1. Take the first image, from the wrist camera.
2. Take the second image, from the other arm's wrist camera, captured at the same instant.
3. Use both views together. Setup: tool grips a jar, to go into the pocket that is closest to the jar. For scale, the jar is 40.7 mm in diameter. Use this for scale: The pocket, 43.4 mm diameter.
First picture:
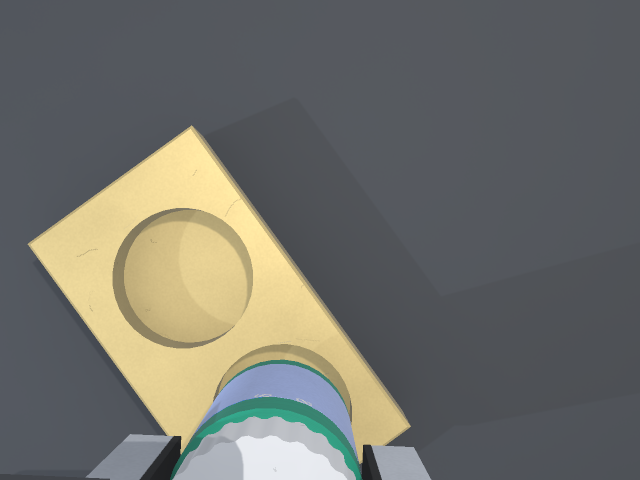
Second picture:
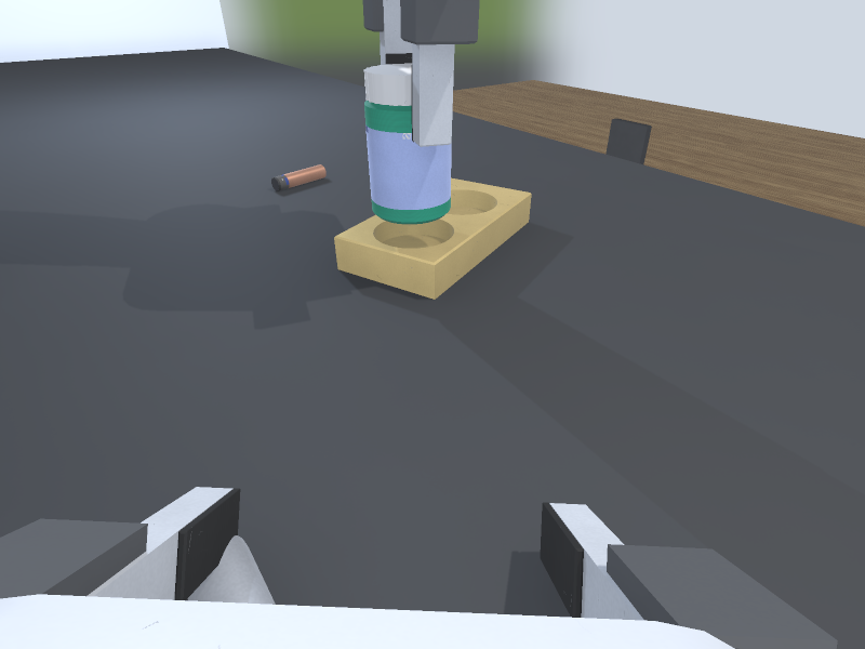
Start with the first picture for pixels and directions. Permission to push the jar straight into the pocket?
Yes. It's lined up and straight, so slide it straight in.
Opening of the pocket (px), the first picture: (282, 414)
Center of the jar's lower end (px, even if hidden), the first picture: (279, 428)
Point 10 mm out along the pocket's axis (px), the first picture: (280, 424)
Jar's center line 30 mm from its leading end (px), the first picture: (273, 466)
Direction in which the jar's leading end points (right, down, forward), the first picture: [-0.01, 0.00, 1.00]
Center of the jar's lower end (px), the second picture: (411, 210)
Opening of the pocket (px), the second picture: (413, 231)
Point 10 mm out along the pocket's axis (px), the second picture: (413, 213)
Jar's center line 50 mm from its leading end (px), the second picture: (408, 108)
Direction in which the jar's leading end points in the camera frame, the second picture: [0.01, 0.83, 0.55]
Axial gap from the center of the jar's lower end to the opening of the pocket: 11 mm
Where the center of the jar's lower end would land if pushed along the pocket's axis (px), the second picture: (412, 231)
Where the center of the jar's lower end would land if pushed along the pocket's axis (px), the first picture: (282, 417)
